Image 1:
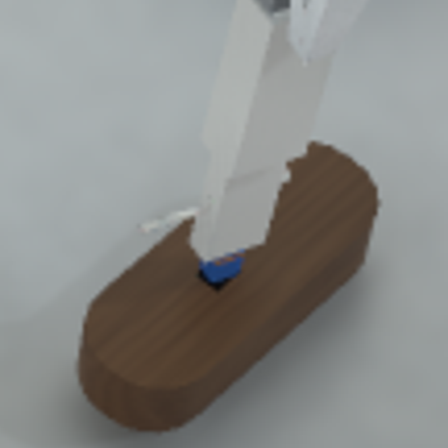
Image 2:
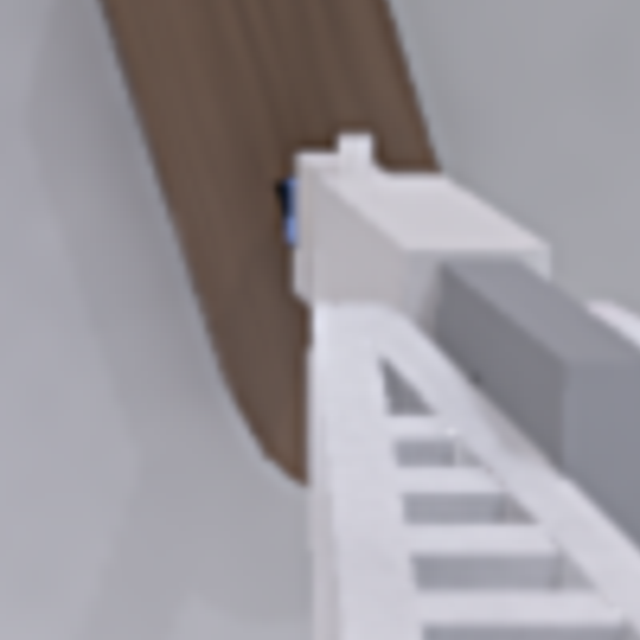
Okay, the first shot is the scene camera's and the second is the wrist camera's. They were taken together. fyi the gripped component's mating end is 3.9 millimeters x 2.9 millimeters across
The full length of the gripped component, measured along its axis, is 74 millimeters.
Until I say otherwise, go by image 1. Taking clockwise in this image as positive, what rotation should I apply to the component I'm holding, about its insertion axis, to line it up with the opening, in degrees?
-19°
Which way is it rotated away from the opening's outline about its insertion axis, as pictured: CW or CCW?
CW
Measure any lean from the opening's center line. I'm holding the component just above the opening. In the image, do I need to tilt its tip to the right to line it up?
Yes
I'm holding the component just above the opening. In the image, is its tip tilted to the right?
No
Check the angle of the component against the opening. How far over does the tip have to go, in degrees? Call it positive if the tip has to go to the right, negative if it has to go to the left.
+2°
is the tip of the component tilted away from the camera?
no
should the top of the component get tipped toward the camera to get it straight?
yes
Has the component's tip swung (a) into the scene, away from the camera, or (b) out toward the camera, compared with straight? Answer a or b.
b
